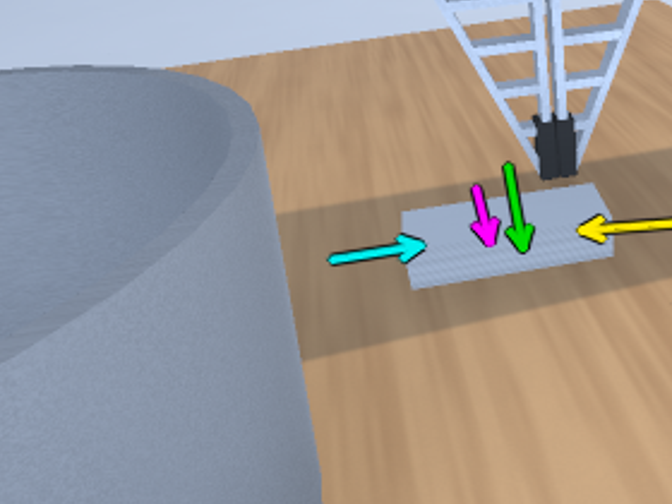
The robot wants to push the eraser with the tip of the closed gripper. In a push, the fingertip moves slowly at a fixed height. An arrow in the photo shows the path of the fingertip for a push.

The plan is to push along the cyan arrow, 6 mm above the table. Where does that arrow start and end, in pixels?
From (332, 259) to (420, 245)

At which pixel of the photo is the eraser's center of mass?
(506, 233)

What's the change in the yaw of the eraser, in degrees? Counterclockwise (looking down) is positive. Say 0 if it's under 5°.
0
